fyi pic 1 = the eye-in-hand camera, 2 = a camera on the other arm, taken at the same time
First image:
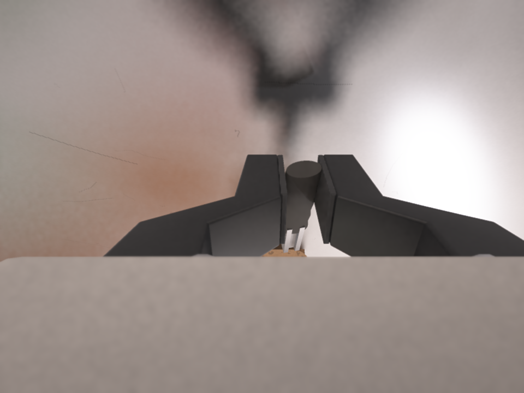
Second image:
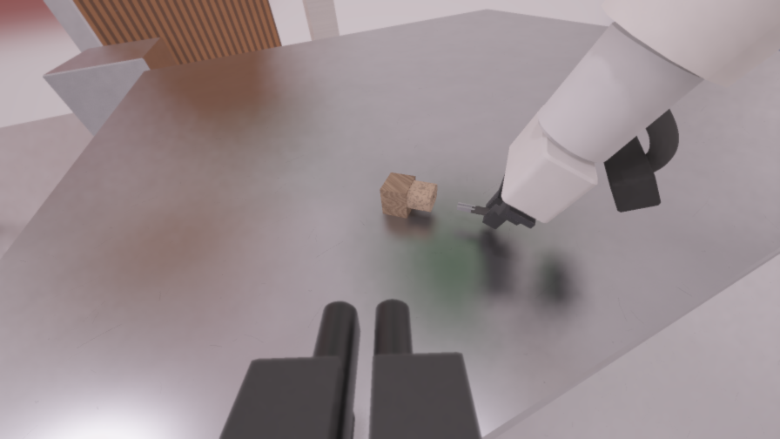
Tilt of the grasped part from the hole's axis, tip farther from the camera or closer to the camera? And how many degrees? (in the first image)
1° closer

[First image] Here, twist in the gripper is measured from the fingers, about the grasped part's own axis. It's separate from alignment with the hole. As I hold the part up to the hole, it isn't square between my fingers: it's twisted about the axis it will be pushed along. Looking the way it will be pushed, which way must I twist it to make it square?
Clockwise

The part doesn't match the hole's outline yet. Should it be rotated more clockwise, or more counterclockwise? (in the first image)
It should be rotated more clockwise.

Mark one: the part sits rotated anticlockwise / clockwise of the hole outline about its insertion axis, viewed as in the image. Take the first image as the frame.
anticlockwise

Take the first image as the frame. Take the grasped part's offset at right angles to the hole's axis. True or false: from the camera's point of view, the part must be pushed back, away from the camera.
False

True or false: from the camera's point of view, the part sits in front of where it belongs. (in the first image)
False
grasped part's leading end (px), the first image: (289, 244)
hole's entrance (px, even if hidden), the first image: (273, 276)
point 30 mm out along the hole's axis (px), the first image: (276, 246)
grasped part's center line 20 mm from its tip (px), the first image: (295, 215)
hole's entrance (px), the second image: (434, 196)
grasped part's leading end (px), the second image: (457, 205)
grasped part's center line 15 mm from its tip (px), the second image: (473, 209)
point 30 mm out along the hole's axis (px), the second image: (464, 201)
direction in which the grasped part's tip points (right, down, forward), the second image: [-0.93, -0.22, 0.31]
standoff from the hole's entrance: 24.8 mm
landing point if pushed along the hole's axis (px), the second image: (432, 201)
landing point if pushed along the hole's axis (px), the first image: (285, 269)
